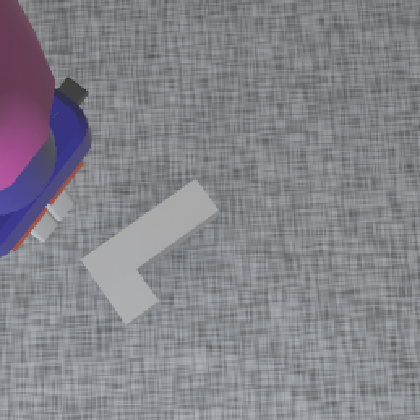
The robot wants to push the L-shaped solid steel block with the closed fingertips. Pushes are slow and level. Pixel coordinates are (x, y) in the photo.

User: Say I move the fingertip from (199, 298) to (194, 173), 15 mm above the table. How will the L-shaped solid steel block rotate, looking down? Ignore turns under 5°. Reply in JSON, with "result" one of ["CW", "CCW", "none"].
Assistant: {"result": "CCW"}
